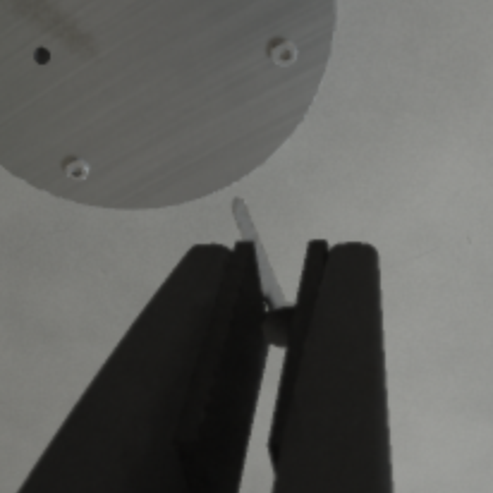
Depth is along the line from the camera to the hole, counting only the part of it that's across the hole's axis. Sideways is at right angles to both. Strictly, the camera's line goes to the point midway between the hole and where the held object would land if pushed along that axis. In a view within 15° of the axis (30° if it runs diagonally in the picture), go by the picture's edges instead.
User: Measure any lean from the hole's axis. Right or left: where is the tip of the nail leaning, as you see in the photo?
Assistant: left
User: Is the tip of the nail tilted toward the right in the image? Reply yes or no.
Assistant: no
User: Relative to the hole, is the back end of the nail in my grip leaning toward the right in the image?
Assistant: Yes
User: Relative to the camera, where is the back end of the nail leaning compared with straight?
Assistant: Toward the camera
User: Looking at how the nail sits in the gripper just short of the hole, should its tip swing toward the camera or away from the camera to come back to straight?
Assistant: Its tip should swing 17° toward the camera.
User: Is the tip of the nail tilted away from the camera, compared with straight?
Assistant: Yes
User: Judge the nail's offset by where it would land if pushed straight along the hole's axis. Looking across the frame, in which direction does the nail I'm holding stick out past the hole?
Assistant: To the right.
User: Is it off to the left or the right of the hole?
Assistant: right
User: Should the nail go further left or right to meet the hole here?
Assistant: left
